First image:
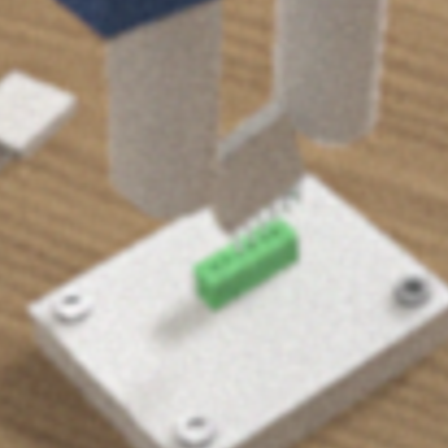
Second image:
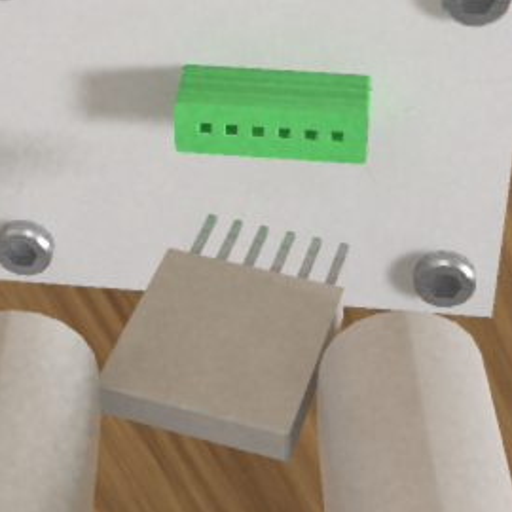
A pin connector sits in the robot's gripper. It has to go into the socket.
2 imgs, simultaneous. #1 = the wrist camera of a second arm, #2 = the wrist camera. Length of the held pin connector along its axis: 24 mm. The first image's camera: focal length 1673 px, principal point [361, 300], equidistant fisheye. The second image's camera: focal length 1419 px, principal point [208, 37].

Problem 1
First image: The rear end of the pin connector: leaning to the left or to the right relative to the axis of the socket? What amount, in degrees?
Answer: Left, 8.6 degrees

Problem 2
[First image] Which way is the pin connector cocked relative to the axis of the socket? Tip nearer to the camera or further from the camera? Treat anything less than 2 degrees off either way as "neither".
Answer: Further

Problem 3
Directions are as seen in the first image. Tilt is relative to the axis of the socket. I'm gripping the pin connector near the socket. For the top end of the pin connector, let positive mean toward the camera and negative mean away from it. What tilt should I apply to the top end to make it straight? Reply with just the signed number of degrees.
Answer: -9.2

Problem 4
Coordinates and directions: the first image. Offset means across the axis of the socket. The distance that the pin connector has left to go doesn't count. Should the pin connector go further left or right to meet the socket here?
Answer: left

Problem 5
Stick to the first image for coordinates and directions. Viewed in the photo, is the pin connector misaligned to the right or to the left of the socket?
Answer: Right

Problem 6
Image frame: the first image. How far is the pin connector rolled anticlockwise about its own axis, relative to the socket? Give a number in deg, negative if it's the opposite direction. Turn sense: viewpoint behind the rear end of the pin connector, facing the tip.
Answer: -0.1

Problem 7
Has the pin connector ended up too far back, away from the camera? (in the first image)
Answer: No

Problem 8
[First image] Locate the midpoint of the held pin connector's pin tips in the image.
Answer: [269, 226]

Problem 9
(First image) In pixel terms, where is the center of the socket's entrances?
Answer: [245, 249]

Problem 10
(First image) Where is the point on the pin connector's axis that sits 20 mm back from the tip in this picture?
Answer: [245, 151]

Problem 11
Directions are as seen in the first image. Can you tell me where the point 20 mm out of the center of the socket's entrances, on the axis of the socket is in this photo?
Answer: [239, 161]

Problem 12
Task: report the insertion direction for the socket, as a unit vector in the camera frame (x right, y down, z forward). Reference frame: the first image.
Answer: [0.00, 0.68, 0.74]

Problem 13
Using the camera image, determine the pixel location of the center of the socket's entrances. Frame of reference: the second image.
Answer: [270, 133]

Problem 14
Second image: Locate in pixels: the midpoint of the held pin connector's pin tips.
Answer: [277, 231]

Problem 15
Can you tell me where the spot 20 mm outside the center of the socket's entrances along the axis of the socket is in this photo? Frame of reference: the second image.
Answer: [251, 269]

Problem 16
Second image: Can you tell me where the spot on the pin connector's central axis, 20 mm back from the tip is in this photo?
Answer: [207, 387]

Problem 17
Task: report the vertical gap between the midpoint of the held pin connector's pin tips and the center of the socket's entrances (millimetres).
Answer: 8.4 mm

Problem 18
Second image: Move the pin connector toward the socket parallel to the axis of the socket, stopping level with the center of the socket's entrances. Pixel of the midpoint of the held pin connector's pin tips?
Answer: [284, 177]

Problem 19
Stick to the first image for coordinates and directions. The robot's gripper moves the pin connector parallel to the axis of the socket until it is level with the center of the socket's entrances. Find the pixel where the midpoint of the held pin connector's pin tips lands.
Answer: [271, 262]

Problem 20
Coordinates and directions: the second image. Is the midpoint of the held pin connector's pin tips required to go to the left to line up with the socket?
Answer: Yes

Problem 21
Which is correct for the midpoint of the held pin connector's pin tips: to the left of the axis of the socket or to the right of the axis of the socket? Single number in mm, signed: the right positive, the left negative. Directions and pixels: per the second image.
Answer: 1.9

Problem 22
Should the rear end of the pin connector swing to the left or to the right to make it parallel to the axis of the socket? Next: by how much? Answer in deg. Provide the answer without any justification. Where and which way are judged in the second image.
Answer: Right, 12.1 degrees

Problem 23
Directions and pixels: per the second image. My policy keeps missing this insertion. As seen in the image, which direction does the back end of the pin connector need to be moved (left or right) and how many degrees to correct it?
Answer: Right, 12.1 degrees
